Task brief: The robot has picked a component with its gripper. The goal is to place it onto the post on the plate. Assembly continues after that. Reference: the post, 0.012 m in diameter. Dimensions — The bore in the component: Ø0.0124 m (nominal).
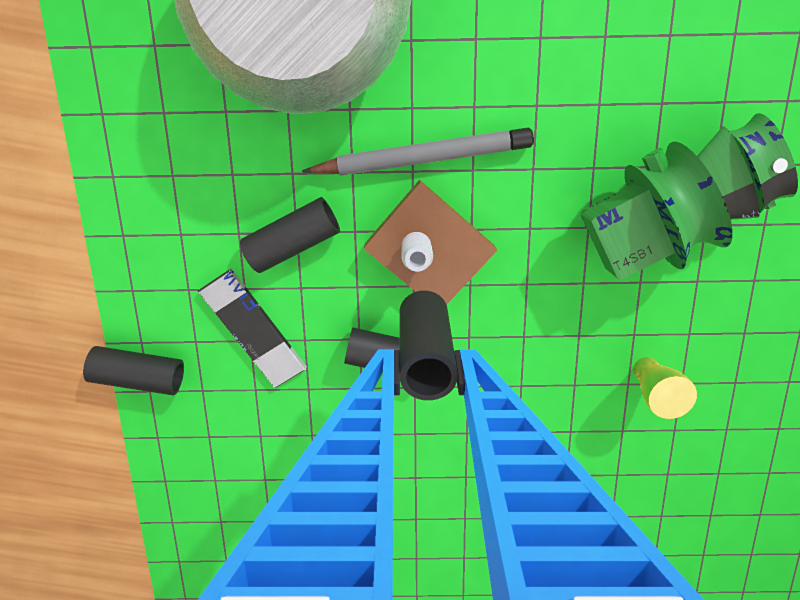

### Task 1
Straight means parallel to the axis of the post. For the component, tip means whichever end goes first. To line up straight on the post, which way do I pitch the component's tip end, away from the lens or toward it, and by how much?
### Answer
Away from the lens, 9°

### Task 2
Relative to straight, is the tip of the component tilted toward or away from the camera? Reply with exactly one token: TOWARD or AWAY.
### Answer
TOWARD

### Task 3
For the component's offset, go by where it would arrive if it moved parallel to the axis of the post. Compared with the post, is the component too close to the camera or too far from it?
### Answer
Too far
